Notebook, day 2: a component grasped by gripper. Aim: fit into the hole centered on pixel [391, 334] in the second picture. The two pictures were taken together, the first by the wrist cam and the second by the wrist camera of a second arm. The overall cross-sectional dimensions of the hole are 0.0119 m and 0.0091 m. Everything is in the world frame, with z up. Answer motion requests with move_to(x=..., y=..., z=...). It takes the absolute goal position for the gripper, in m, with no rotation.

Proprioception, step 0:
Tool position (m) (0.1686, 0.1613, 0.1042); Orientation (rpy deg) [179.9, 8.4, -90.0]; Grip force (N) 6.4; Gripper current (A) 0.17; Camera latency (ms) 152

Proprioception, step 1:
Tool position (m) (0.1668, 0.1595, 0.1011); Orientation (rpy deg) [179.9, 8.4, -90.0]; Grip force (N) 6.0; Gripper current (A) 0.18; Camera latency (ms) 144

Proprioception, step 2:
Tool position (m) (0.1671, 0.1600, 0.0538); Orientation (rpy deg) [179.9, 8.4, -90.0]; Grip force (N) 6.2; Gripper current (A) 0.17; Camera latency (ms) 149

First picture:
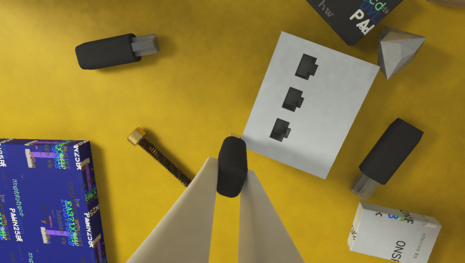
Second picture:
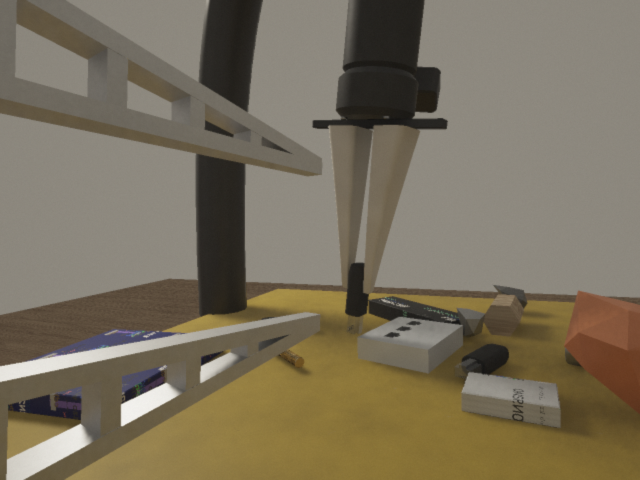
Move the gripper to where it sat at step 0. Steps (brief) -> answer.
Now at (0.1671, 0.1600, 0.0538)
Move by (0.0015, 0.0013, 0.0504)
x: 0.1671 + 0.0015 = 0.1686
y: 0.1600 + 0.0013 = 0.1613
z: 0.0538 + 0.0504 = 0.1042
So: move_to(x=0.1686, y=0.1613, z=0.1042)
